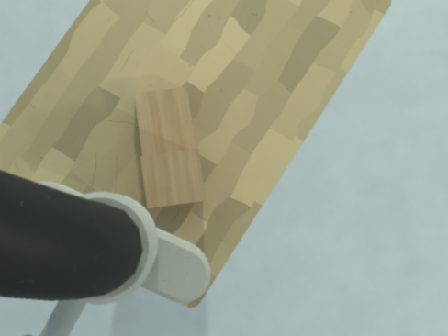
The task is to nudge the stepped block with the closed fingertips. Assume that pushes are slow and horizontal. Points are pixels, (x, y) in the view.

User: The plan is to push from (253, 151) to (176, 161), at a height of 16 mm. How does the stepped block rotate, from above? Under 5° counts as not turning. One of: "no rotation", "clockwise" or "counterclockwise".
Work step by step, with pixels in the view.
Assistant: In the view, it goes mostly left.
The center of mass is at (170, 162).
The push's line passes through the center of mass.
Pushing left, through the center of mass, slides it with almost no turn.
Answer: no rotation
